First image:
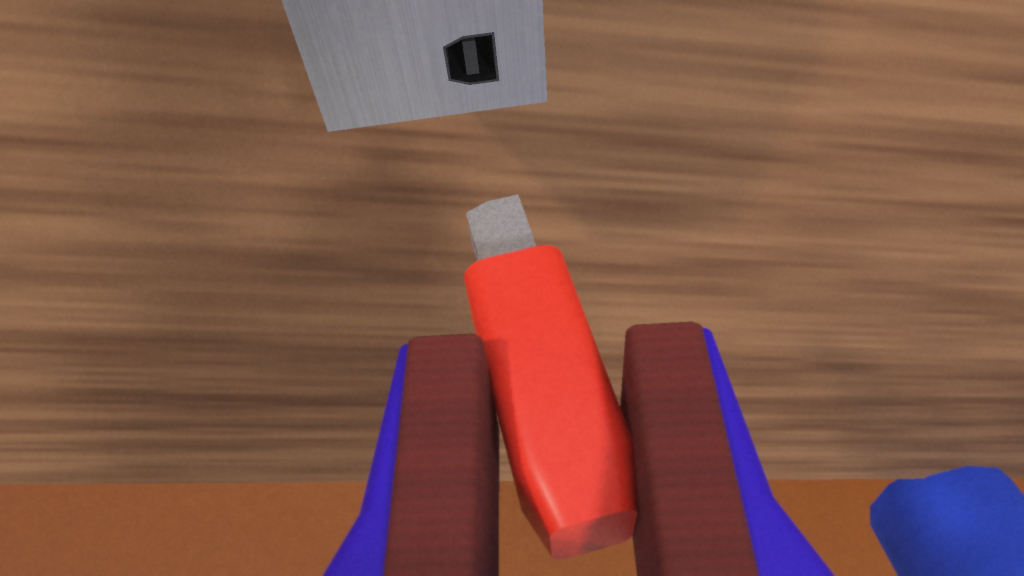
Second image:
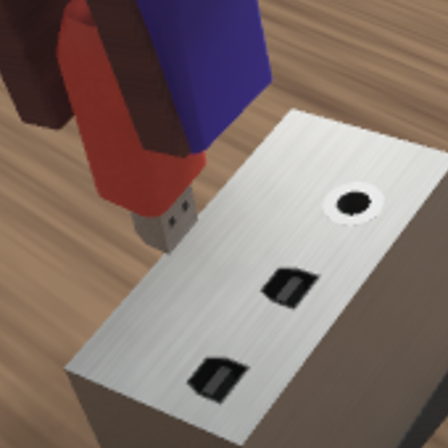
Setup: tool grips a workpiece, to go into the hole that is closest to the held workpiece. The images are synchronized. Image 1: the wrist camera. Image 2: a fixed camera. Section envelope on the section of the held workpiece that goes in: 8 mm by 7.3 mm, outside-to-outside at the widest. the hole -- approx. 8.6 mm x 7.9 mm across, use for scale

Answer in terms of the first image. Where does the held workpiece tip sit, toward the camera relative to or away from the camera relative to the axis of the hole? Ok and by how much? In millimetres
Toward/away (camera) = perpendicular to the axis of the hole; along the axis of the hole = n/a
Away, 1 mm

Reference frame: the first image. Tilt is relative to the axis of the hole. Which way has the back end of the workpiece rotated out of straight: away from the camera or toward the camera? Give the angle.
Away from the camera, 2°

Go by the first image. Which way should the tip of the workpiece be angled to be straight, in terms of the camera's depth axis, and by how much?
Away from the camera, 2°
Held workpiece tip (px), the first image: [494, 219]
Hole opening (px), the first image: [471, 60]
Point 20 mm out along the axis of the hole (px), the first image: [481, 135]
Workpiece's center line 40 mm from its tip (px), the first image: [579, 491]
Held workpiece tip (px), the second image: [165, 230]
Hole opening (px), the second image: [215, 377]
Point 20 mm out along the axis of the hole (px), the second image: [191, 302]
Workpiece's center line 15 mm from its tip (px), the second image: [149, 163]
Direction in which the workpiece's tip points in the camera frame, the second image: [0.07, 0.57, 0.82]
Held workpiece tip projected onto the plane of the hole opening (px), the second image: [213, 380]
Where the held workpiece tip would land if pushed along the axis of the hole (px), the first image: [471, 63]

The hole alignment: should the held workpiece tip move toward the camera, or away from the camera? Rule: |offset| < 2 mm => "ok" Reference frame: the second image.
ok
